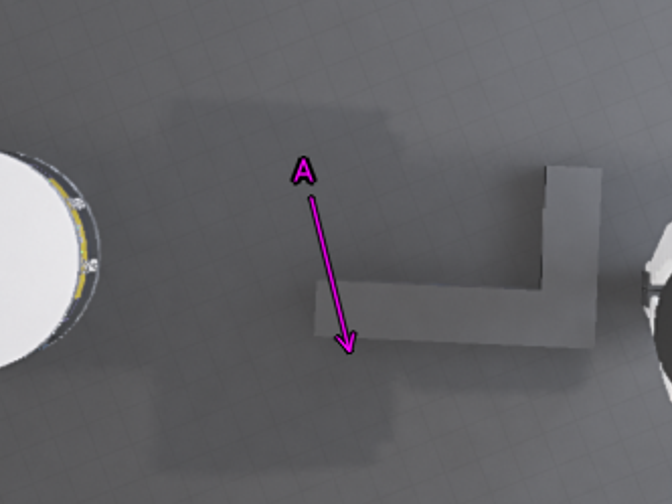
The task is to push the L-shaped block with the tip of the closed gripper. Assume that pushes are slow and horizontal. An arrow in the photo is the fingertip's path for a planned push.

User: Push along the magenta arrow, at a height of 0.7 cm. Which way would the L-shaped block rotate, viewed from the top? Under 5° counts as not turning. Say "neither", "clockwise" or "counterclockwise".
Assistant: counterclockwise
